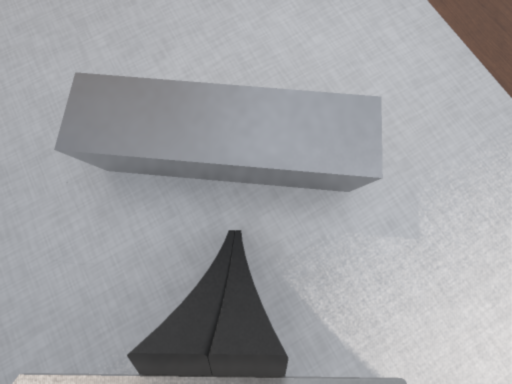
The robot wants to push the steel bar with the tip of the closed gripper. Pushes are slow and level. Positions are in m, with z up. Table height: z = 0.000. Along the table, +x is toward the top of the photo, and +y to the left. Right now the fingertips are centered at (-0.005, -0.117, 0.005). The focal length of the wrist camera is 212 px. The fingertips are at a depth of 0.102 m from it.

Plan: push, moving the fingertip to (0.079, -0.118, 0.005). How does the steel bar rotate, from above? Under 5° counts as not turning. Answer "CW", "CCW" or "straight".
CCW
